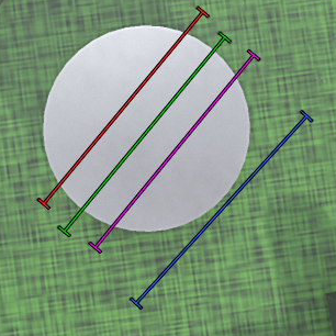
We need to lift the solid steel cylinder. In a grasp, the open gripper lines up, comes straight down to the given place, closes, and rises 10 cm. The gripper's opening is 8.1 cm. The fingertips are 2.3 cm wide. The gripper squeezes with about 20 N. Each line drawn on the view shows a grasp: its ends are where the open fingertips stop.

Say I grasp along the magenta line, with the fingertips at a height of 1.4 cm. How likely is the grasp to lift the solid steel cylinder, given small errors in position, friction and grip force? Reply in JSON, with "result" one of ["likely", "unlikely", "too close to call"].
{"result": "likely"}
